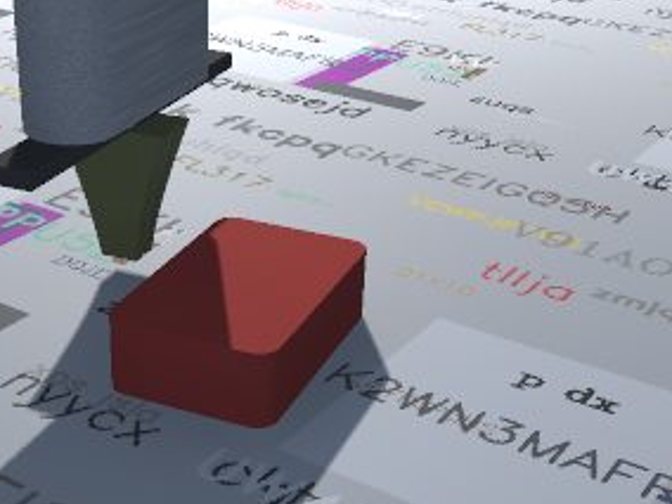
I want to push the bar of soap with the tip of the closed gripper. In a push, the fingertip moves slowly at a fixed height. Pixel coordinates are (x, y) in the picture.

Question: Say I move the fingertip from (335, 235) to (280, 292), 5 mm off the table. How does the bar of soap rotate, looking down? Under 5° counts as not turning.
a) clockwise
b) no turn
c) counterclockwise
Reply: b
